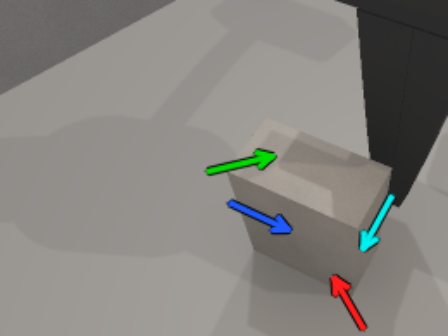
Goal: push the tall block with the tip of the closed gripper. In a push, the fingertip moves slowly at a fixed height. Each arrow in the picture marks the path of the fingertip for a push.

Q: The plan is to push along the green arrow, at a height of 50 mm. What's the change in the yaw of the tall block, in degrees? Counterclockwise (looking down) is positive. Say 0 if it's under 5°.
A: -13
